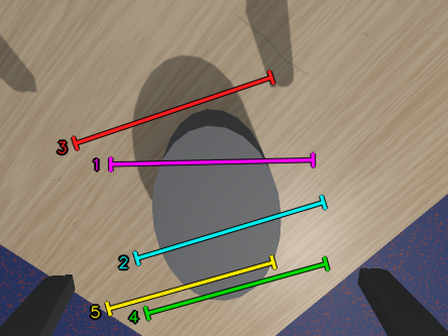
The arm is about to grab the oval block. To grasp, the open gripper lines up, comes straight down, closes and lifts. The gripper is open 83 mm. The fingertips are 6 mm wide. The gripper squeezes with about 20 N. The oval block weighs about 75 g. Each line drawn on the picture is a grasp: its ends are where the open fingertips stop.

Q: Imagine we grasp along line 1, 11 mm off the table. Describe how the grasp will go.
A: It's held firmly, and lifts cleanly.
